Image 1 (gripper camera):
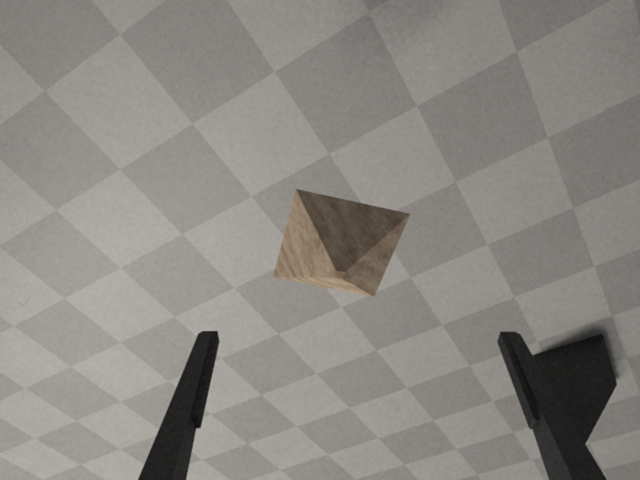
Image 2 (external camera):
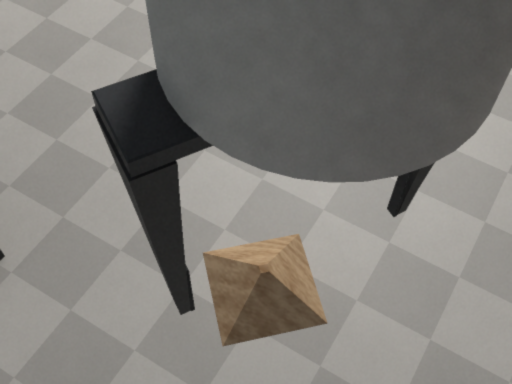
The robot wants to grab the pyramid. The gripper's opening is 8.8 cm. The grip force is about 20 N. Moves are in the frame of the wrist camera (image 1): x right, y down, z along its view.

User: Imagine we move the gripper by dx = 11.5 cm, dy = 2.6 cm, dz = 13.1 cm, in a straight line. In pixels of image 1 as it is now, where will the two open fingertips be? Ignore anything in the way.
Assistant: [463, 336] and [615, 336]

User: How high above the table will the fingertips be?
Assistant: -0.5 cm

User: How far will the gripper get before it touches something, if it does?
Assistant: About 16.5 cm
